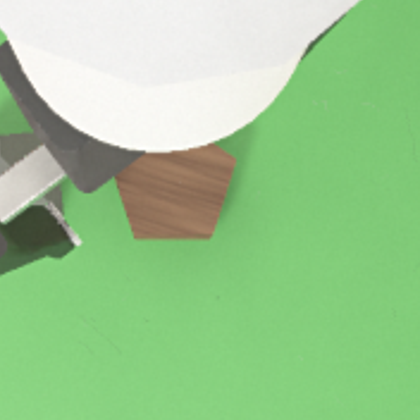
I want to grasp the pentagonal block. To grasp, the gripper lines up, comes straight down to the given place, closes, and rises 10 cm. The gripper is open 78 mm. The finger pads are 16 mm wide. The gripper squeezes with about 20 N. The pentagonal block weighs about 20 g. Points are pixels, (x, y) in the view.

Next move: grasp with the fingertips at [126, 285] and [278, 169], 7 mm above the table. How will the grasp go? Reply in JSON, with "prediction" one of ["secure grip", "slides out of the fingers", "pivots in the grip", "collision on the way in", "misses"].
{"prediction": "slides out of the fingers"}
